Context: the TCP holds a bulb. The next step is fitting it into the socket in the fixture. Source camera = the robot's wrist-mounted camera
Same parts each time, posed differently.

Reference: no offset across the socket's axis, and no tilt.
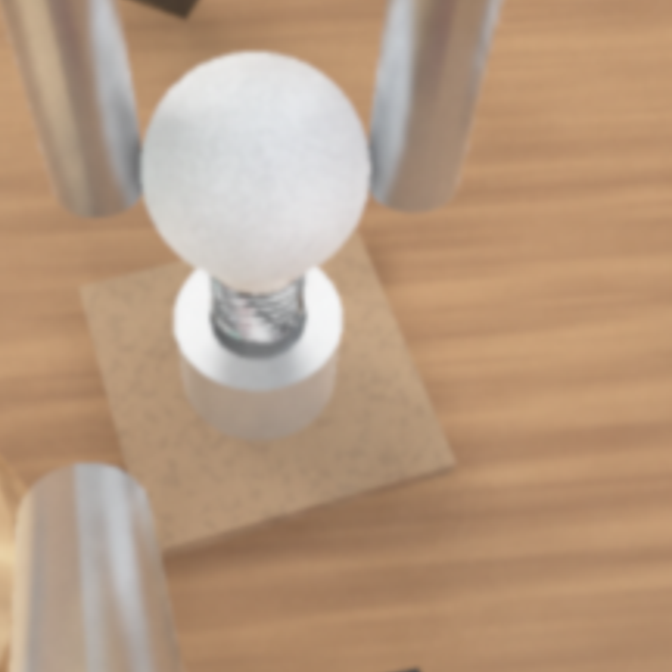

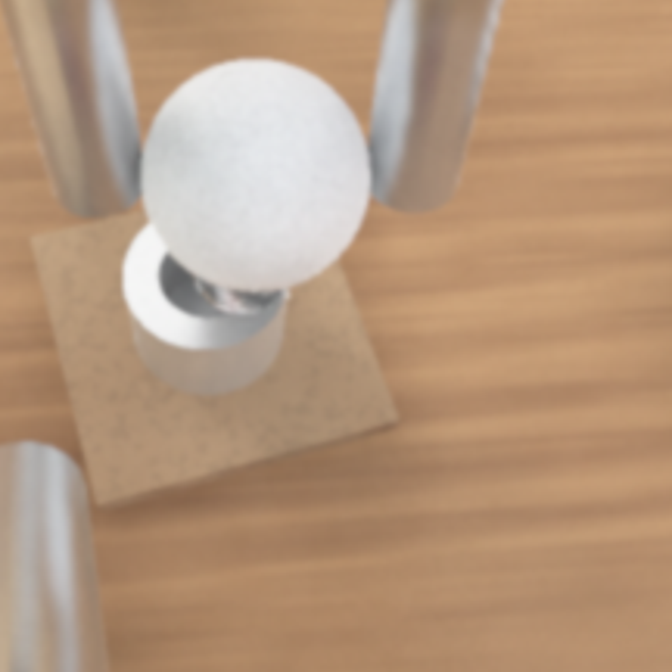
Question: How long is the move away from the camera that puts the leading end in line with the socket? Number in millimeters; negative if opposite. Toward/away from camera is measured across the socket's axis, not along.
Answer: 1.0
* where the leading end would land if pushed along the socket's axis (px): [240, 279]

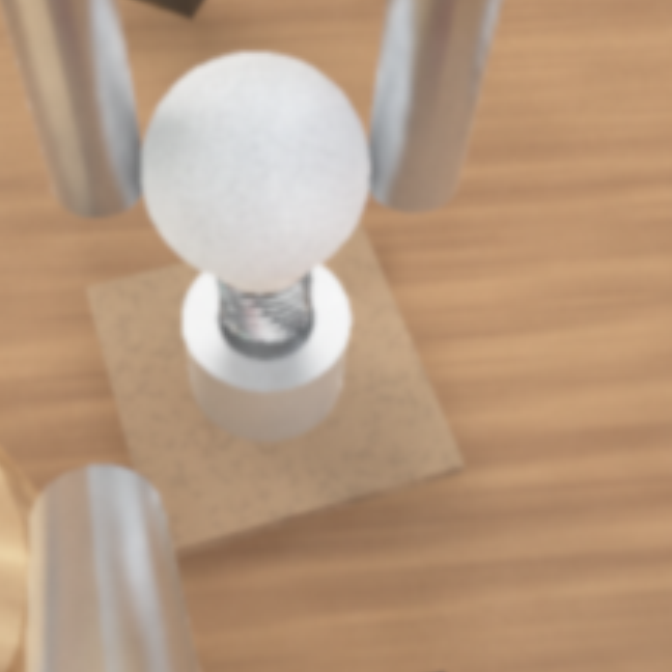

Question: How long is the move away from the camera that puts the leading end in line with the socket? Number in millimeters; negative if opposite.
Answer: -0.3
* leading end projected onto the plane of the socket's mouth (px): [266, 315]

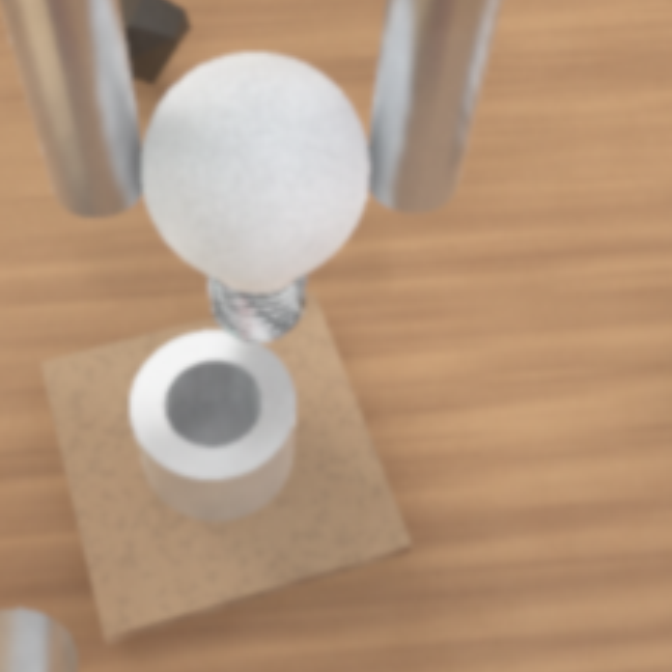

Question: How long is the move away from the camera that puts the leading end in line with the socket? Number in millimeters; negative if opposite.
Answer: -10.2
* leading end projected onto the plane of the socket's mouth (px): [258, 340]

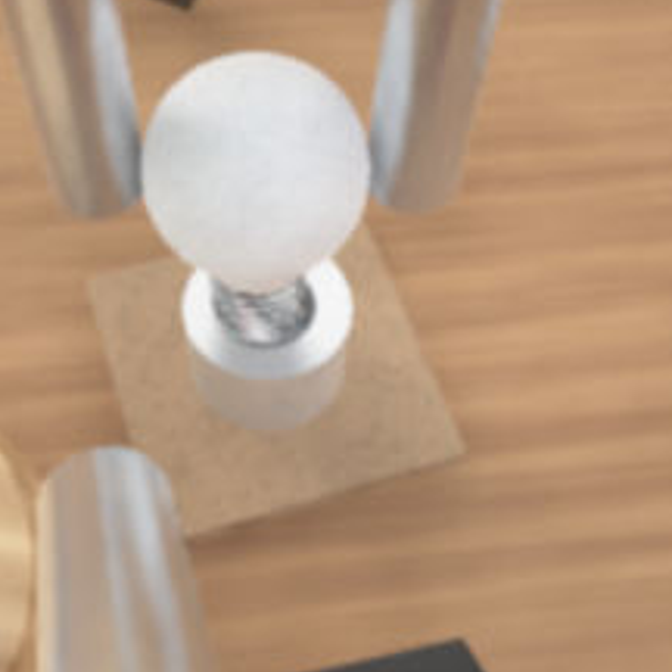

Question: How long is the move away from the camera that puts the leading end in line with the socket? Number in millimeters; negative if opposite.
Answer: 1.0
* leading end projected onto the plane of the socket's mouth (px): [258, 311]

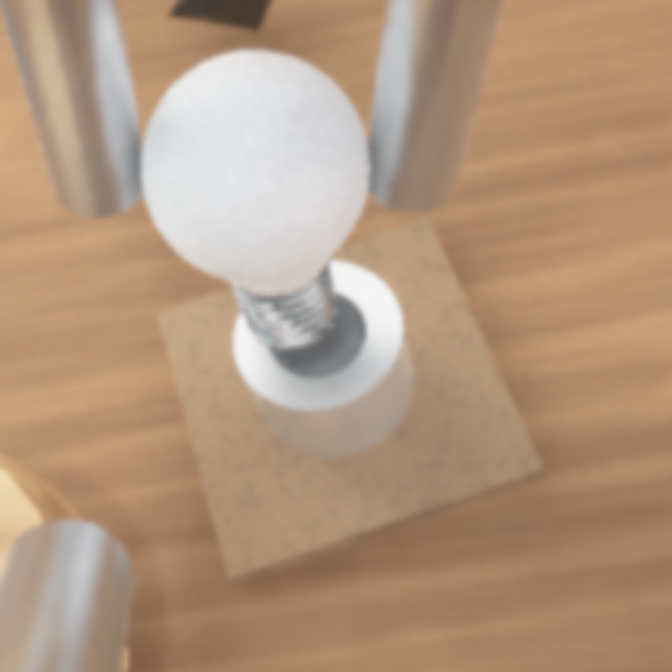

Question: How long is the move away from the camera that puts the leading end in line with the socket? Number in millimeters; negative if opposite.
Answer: -3.3
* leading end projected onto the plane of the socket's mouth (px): [294, 320]

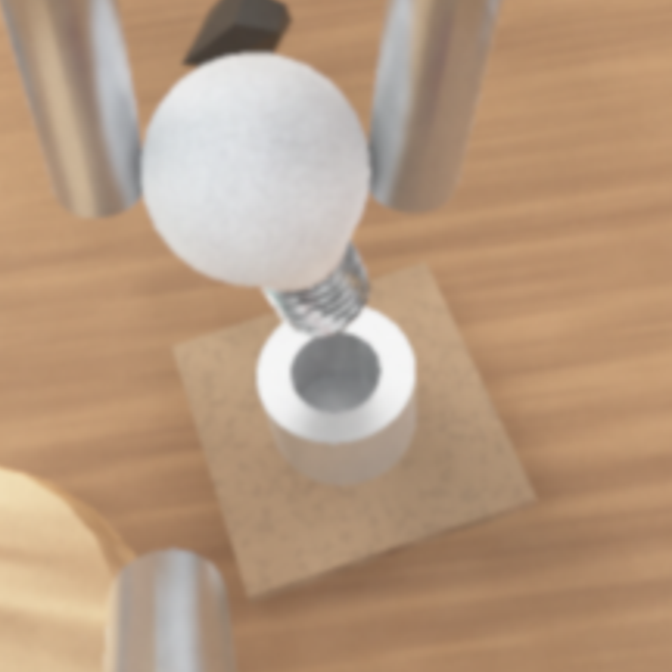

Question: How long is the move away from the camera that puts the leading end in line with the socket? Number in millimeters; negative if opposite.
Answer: -2.6
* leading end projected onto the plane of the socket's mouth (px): [334, 356]

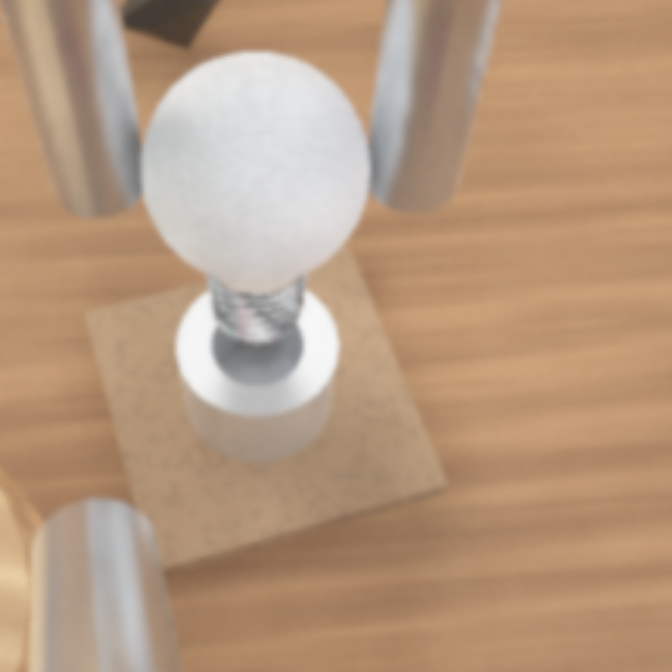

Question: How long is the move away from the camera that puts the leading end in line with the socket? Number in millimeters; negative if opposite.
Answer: -0.2
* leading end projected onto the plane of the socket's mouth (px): [257, 342]
